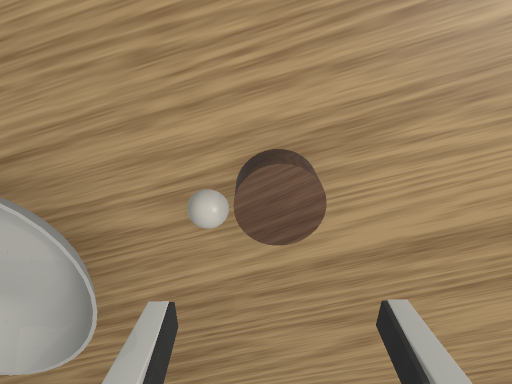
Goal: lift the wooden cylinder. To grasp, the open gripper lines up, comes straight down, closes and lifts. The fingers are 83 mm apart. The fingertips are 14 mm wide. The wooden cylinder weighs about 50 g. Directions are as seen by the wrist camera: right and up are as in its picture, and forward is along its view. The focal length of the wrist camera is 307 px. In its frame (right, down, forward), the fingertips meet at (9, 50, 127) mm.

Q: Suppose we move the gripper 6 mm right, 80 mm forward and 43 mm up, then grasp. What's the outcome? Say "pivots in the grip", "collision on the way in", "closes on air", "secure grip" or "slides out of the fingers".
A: secure grip

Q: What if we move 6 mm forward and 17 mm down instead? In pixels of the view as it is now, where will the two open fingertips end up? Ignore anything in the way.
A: (180, 347) and (372, 346)

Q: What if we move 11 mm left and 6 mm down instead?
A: (151, 327) and (352, 326)

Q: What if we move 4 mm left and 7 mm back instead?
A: (162, 321) and (375, 319)

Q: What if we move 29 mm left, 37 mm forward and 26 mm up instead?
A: (139, 237) and (296, 236)

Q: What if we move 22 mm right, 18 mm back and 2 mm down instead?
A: (225, 341) and (460, 339)

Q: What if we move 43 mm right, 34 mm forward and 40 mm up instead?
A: (275, 211) and (433, 211)

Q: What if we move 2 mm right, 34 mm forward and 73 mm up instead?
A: (197, 148) and (356, 147)

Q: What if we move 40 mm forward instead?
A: (195, 284) and (349, 283)
